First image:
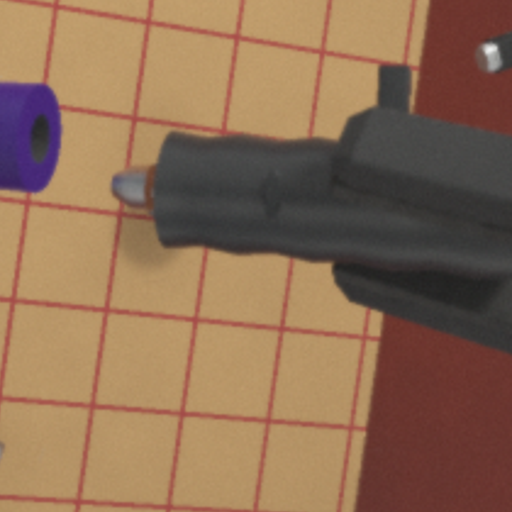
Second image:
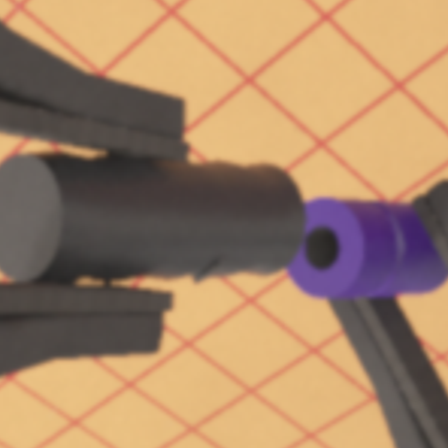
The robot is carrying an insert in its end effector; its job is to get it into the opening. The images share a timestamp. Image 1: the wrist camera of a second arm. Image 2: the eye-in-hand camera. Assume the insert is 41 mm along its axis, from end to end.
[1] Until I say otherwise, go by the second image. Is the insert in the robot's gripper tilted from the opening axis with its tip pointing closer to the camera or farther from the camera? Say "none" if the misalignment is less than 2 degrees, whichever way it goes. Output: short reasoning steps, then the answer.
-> If it were straight, the insert would be seen about 38° from end-on
It's seen about 39° from end-on
Its back end leans 39 - 38 = 1° farther from the camera, so its tip points closer to the camera
Final answer: none
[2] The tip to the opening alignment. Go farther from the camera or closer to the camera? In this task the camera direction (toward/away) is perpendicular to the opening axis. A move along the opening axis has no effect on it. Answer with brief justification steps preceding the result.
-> The second image: tip at (298, 219), opening at (321, 247)
The first image: tip at (115, 185), opening at (40, 138)
Let g be the gap along the axis, d the offset away from the second image's camera, and s the offset downward in the second image
s ≈ -3.4 mm
In the second image it looks 2.8 mm out along the axis: 0.6 g + 0.8 d + 0.01 s = 2.8
In the first image it looks 8.9 mm out along the axis: 0.92 g + 0.22 d - 0.34 s = 8.9
Solving: g = 9.2 mm, d = -3.4 mm
Final answer: Farther
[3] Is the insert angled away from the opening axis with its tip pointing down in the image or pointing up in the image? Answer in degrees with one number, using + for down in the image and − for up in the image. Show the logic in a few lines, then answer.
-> Tip at (298, 219)
30 mm back along its center line: (109, 218)
If it were straight, that would be at (113, 213)
The difference has a component of 4.7 px down in the image
At about 9.99 px/mm, that's 4.7 / 9.99 = 0.5 mm
Its back end leans asin(0.5 / 30) = 1° that way, so its tip points up in the image
Final answer: -1
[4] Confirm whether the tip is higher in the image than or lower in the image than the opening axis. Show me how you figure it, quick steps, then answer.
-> Tip at (298, 219), opening at (321, 247)
Gap along the axis ≈ 9.3 mm
Pushed straight in, it lands at (343, 221)
Its miss has a component of 26.9 px up in the image
Scale that way ≈ 8.0 px/mm
Offset = 26.9 / 8.0 = 3.4 mm
Final answer: Higher
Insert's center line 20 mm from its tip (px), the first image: (297, 198)
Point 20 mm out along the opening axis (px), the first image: (210, 151)
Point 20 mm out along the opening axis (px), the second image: (215, 247)
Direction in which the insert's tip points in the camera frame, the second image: [0.66, 0.02, 0.75]
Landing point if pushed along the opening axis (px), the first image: (40, 178)
